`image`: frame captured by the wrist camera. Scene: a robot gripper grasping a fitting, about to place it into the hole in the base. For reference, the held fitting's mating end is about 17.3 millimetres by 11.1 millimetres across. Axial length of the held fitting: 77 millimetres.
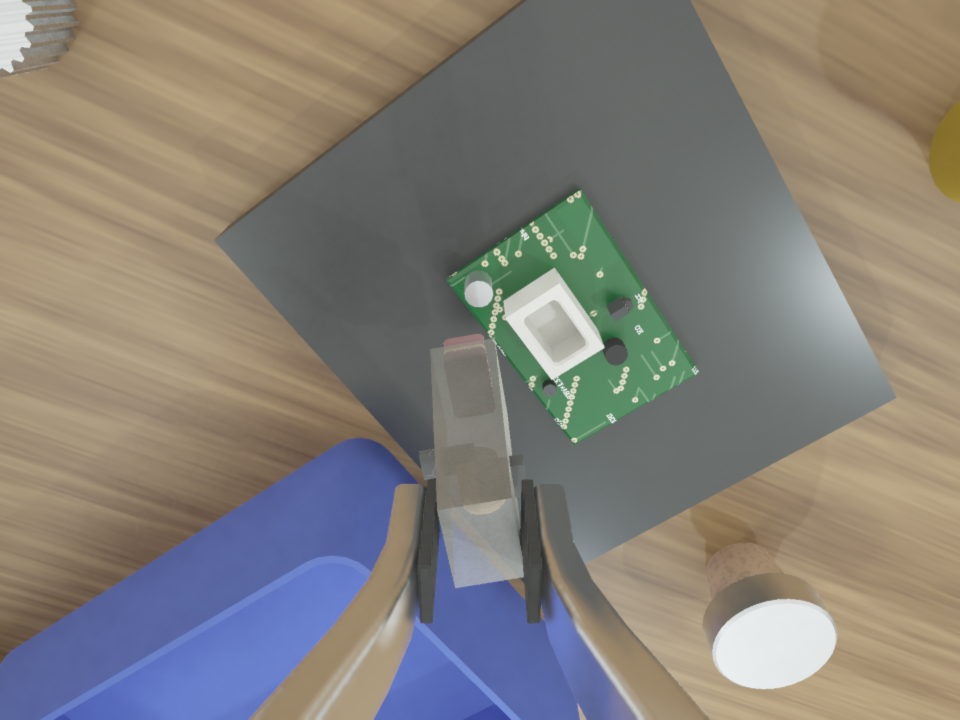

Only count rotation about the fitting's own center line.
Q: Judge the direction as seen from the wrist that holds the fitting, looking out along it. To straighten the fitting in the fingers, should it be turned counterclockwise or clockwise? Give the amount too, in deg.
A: clockwise, 9.3°

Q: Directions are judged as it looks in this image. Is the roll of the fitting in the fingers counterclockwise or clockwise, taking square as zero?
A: counterclockwise

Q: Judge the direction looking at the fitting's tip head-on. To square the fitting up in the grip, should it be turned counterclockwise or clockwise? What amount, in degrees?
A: counterclockwise, 9.3°
